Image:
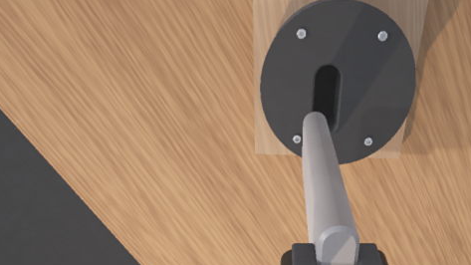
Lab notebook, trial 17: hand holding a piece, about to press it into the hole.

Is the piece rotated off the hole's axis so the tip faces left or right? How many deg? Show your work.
Tip at (313,144)
50 mm back along its center line: (320,185)
If it were straight, that would be at (316,183)
The difference has a component of 4.1 px right
At about 2.42 px/mm, that's 4.1 / 2.42 = 1.7 mm
Its back end leans asin(1.7 / 50) = 2° that way, so its tip points left
=> left, 2°

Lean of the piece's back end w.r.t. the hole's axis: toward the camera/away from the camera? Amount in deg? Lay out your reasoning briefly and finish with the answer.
Tip at (313,144)
50 mm back along its center line: (320,185)
If it were straight, that would be at (316,183)
The difference has a component of 2.3 px away from the camera
At about 2.25 px/mm, that's 2.3 / 2.25 = 1.0 mm
Its back end leans asin(1.0 / 50) = 1° that way, so its tip points toward the camera
=> away, 1°

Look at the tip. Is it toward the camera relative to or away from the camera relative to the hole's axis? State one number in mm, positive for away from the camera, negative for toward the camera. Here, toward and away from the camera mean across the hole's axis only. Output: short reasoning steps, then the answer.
Tip at (313,144), hole at (326,101)
Gap along the axis ≈ 14.6 mm
Pushed straight in, it lands at (313,135)
Its miss has a component of 31.5 px away from the camera
Scale that way ≈ 1.93 px/mm
Offset = 31.5 / 1.93 = 16.3 mm
=> 16.3
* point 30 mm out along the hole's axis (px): (329,117)
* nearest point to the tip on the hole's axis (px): (327,108)
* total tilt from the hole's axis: 2°
